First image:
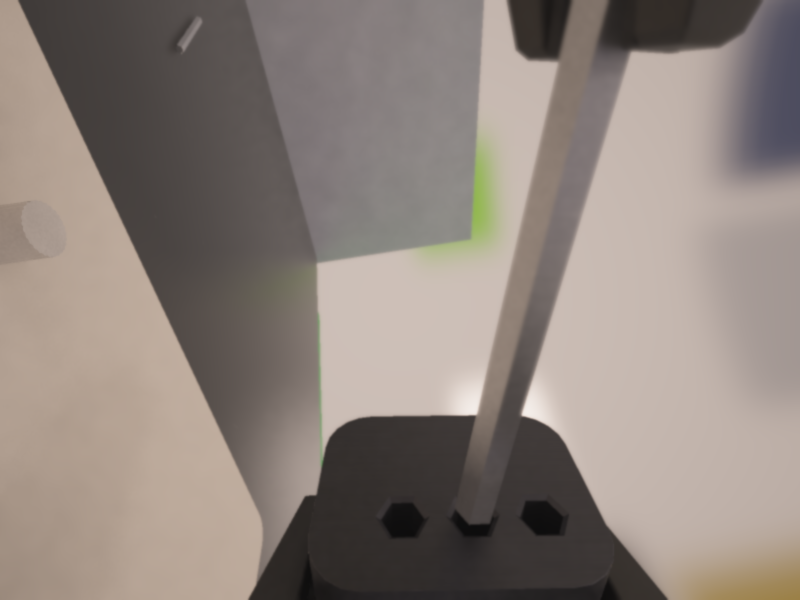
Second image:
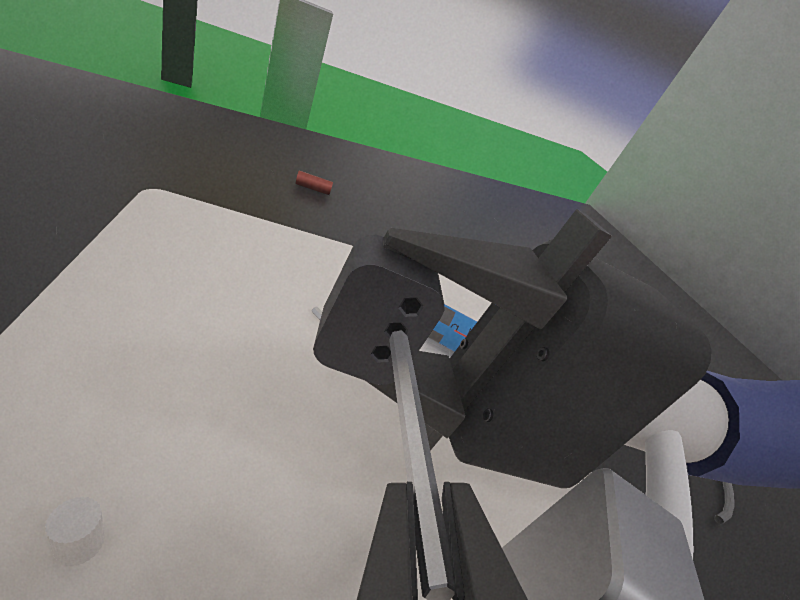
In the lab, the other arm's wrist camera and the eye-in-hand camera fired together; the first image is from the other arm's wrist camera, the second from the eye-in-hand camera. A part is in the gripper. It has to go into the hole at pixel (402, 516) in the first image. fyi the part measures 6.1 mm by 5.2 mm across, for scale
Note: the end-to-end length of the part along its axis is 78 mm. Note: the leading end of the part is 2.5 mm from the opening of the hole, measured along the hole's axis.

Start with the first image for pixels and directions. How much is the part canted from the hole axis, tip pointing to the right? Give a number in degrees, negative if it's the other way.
-6
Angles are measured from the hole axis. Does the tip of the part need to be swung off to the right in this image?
Yes.
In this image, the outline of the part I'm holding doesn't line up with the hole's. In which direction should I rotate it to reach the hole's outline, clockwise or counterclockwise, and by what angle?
Clockwise, 5°.
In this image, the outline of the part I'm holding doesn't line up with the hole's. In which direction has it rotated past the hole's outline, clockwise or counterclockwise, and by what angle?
Counterclockwise, 5°.
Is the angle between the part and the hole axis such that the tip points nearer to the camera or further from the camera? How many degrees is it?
1 degree further
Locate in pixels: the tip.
[474, 508]
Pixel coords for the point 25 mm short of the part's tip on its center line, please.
[509, 374]
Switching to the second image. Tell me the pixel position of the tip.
[398, 337]
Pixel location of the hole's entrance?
[382, 354]
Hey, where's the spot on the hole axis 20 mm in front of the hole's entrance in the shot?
[381, 395]
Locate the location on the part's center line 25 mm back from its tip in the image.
[406, 386]
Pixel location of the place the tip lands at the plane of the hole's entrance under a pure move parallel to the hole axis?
[398, 332]
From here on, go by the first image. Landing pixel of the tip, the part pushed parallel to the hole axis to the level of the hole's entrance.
[472, 520]
